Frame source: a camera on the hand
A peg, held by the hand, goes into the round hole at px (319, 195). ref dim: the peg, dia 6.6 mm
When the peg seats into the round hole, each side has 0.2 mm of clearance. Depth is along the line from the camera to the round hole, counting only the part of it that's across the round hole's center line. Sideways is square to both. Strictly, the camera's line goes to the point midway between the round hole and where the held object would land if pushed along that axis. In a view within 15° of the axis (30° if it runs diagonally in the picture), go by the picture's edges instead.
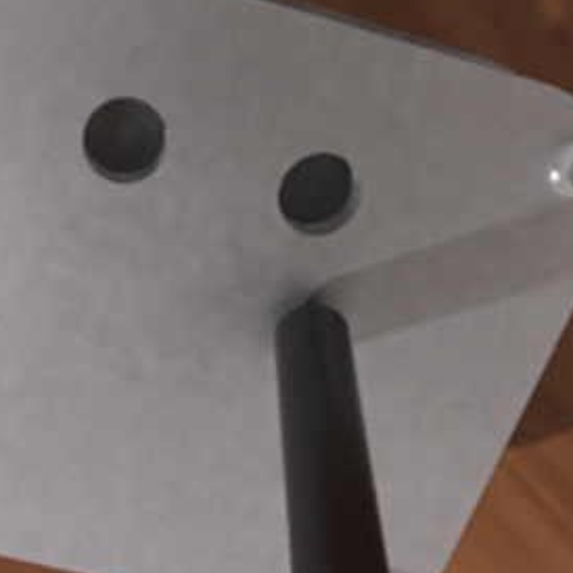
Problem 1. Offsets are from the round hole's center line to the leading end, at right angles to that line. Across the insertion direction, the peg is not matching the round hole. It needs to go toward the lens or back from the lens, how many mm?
Toward the lens, 10.0 mm.
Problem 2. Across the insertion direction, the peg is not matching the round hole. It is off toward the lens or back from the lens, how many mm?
Back from the lens, 10.0 mm.
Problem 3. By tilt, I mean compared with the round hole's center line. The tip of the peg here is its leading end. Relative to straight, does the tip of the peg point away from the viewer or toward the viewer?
toward
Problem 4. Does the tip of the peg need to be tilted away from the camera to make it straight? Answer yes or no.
yes
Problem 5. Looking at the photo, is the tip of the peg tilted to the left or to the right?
To the right.
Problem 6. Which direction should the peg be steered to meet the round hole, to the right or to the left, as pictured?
It should be steered to the right.
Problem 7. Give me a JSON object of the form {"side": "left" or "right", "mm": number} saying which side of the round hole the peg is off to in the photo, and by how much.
{"side": "left", "mm": 6.4}
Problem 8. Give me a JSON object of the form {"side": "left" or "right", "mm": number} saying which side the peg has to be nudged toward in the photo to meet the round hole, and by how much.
{"side": "right", "mm": 6.4}
